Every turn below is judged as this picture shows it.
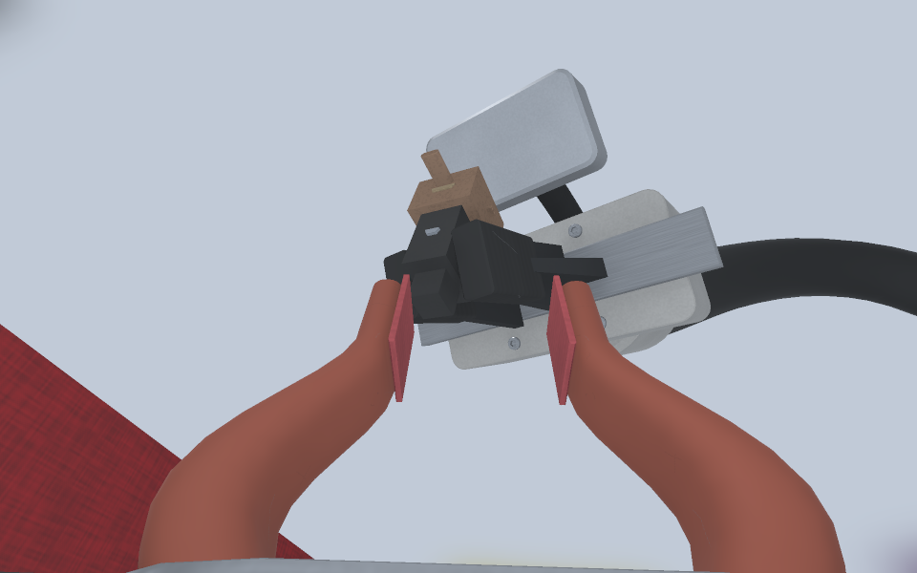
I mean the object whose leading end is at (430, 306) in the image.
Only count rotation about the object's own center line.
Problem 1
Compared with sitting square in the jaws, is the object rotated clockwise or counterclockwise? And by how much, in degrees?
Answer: 12° clockwise

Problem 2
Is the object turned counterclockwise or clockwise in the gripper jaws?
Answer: clockwise
